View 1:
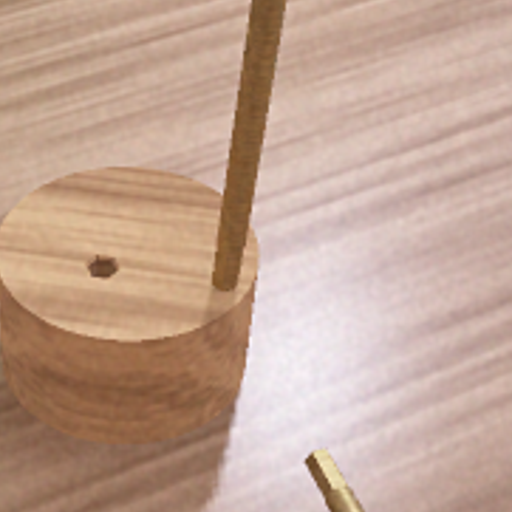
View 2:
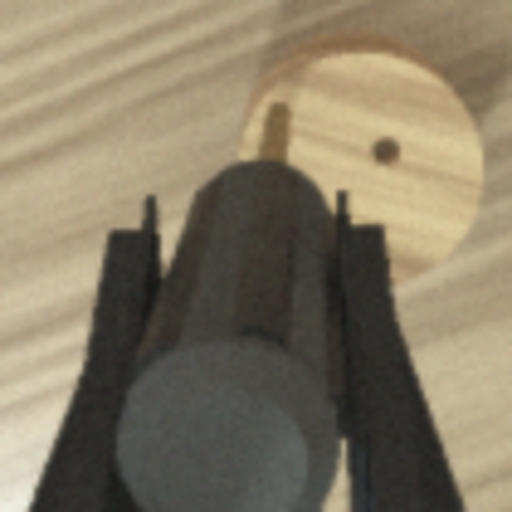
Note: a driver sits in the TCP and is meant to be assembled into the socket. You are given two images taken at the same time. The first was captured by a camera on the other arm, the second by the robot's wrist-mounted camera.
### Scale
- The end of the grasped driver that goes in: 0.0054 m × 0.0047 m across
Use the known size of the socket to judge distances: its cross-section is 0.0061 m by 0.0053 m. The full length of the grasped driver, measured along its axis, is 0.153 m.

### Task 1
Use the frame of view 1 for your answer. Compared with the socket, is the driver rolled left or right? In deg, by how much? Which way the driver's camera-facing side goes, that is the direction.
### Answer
Unclear from this view: somewhere between 18° right and 53° right. I'd look again from closer, or from another side.
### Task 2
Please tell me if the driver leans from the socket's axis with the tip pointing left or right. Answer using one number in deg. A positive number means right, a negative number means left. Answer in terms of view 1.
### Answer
-2
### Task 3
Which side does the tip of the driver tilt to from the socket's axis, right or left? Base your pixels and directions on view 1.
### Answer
Left
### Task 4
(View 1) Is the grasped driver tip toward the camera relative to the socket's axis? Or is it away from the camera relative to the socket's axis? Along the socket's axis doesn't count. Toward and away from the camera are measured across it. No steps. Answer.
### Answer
Toward
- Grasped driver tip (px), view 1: [224, 283]
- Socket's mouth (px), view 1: [102, 266]
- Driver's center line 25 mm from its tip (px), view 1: [241, 175]
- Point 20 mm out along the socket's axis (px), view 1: [102, 181]
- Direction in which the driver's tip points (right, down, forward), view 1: [-0.05, 0.62, 0.78]
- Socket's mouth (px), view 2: [386, 151]
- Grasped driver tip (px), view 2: [279, 113]
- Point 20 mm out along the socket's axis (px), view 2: [395, 176]
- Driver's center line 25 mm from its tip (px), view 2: [274, 140]
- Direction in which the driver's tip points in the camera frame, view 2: [0.05, -0.17, 0.98]
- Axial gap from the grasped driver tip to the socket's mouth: 1.2 mm
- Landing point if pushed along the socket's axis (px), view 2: [279, 111]
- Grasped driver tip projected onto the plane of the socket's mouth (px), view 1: [224, 288]
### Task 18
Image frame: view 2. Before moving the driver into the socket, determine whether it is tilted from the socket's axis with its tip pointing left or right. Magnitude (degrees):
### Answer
Right, 2°
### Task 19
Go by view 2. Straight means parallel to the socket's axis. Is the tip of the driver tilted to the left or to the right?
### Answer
The tip is tilted to the right.
